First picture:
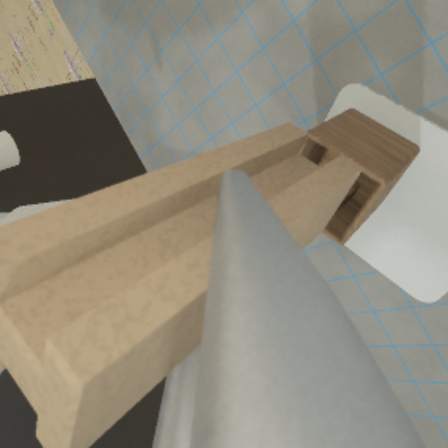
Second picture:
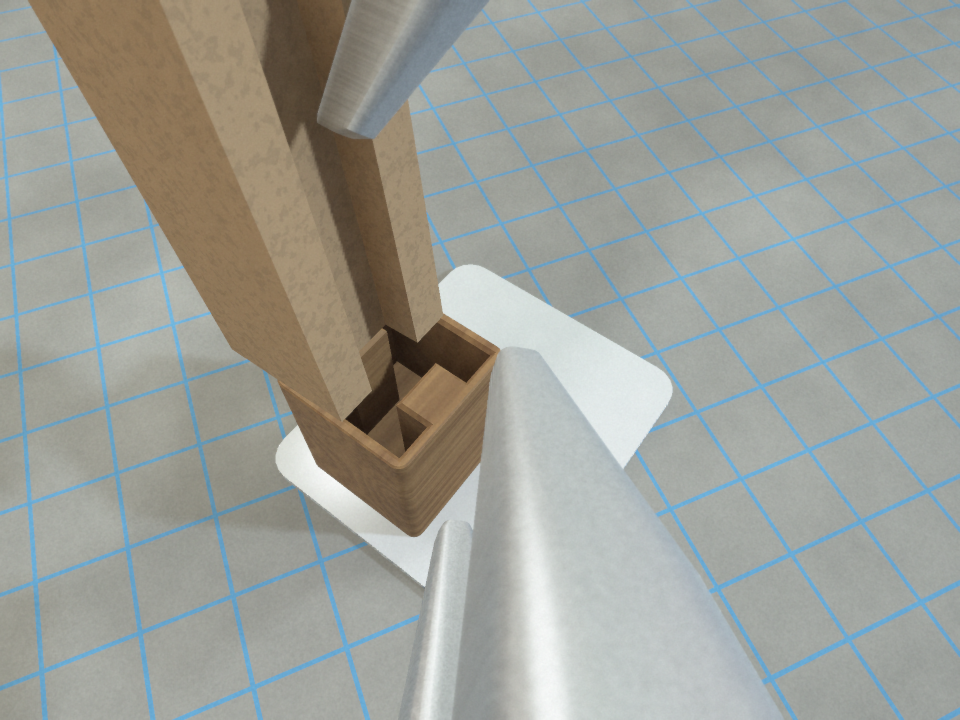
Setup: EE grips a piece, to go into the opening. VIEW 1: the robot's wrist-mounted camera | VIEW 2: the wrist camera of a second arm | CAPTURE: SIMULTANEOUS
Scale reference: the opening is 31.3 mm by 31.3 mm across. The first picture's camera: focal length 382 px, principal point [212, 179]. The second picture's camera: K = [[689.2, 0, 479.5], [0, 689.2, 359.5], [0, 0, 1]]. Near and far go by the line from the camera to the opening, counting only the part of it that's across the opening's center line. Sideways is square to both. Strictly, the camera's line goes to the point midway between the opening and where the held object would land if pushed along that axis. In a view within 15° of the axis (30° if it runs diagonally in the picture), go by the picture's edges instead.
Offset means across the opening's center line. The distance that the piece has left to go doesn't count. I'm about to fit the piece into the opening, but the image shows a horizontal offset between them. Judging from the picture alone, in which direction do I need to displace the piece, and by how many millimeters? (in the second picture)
Right, 9 mm.

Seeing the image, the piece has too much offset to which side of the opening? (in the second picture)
The left

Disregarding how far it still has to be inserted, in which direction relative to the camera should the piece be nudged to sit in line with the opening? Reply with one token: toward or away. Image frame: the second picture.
toward

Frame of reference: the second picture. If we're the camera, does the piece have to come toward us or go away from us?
toward us

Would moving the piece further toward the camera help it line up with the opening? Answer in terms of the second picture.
Yes

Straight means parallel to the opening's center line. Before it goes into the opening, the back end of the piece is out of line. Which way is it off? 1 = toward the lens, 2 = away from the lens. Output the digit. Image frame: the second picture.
2

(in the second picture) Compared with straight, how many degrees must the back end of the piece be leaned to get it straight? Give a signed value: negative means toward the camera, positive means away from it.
-4.4°

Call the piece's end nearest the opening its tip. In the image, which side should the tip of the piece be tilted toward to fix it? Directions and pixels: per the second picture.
Left
